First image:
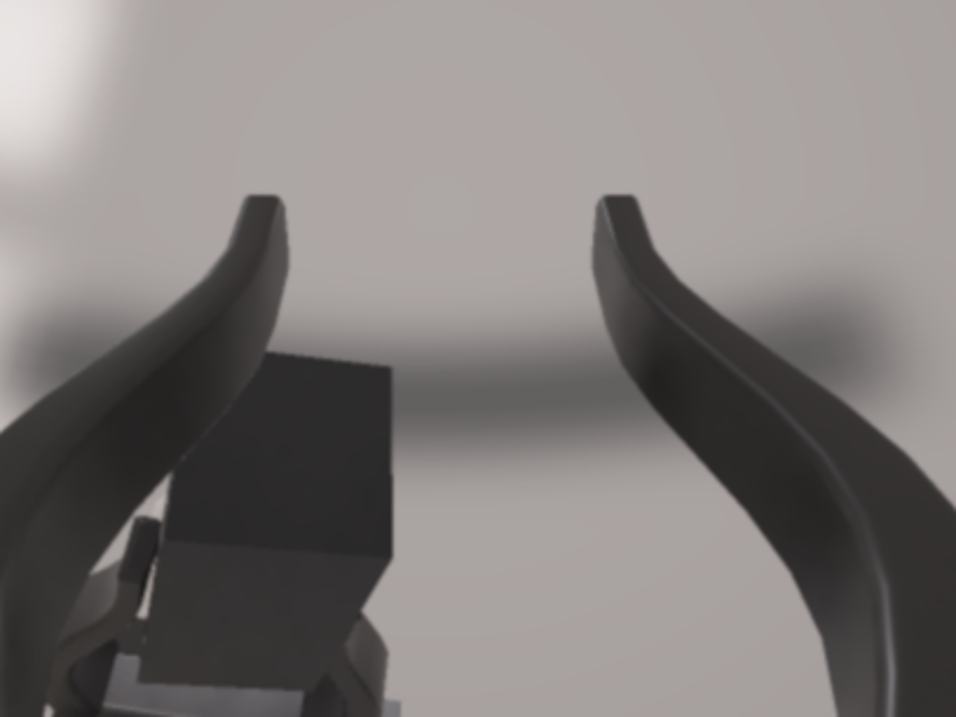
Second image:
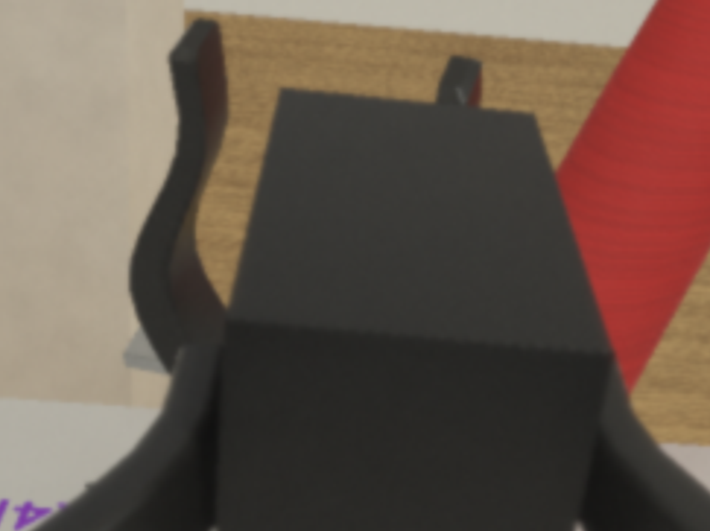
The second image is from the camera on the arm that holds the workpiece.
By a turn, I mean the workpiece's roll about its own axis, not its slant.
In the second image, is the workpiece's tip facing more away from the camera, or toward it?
Away
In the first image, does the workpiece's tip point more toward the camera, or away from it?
Toward
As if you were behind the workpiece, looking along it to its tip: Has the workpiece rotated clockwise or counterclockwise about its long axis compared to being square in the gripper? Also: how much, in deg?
Clockwise, 6°
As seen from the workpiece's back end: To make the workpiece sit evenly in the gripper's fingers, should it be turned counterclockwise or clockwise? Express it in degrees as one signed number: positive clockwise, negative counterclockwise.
-6
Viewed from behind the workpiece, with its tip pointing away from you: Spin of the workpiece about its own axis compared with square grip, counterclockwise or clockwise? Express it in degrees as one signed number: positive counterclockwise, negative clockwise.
-6
